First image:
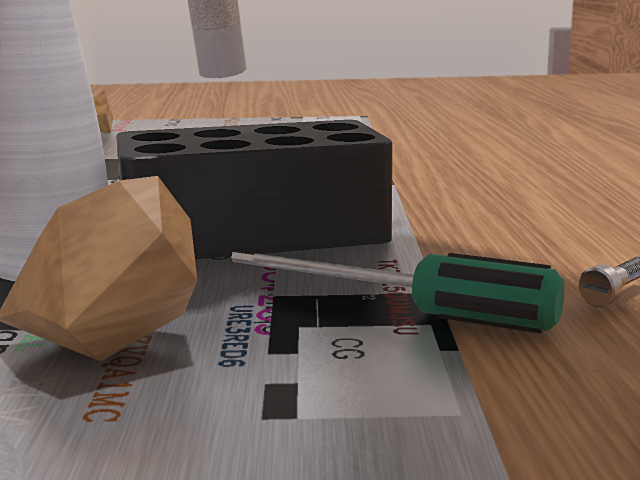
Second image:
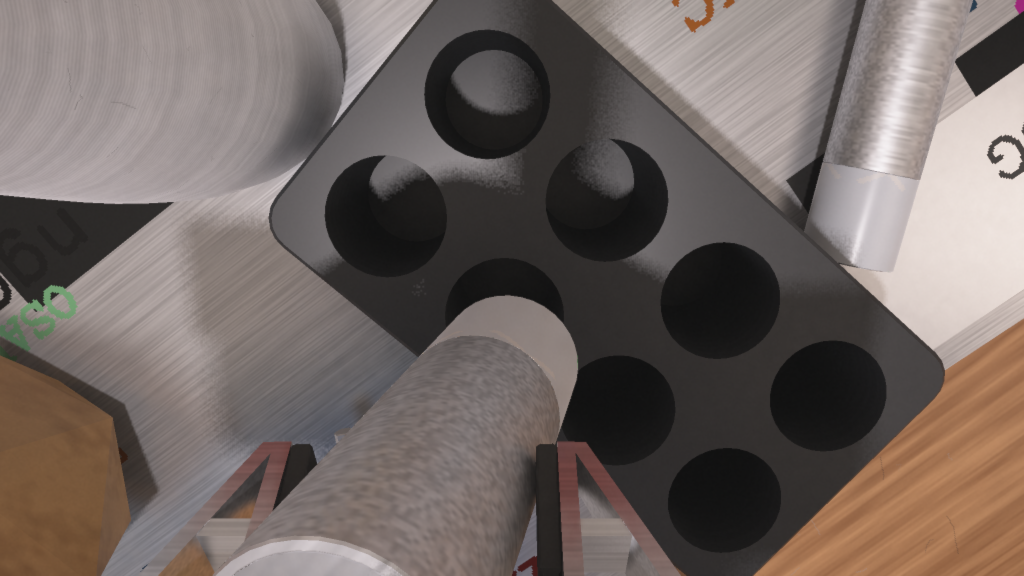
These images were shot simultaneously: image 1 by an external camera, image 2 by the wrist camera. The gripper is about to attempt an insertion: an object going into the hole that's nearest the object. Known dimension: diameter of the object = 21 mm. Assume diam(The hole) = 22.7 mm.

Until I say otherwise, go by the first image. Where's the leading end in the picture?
[223, 71]
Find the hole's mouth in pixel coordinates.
[225, 144]
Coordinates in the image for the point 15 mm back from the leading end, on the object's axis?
[218, 37]
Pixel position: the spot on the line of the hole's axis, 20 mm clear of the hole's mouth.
[223, 99]
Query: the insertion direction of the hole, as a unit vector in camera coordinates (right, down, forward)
[0.01, 0.96, 0.29]
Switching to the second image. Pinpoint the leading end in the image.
[509, 361]
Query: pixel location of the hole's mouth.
[504, 316]
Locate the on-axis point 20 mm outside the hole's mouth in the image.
[502, 345]
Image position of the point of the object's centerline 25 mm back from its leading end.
[471, 425]
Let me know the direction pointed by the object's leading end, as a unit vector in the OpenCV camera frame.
[0.18, -0.24, 0.95]
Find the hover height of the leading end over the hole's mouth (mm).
32.1
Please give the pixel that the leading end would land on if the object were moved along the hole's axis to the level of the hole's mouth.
[510, 312]
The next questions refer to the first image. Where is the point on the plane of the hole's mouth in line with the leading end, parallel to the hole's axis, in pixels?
[226, 143]
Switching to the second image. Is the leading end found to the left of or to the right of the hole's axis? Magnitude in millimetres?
1.2 mm right
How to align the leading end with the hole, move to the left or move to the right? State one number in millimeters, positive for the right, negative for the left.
-1.2
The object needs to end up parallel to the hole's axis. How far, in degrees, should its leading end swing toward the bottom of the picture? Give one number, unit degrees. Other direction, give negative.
2
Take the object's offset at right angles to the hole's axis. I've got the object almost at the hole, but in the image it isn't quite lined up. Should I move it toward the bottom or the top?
bottom
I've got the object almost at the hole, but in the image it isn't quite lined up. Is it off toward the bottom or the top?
top
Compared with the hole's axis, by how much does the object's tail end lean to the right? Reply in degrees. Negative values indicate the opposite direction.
-10
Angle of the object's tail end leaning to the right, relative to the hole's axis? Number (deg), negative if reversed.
-10
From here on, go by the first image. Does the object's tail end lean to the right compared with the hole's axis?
no
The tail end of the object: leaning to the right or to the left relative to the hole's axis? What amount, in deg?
6° left
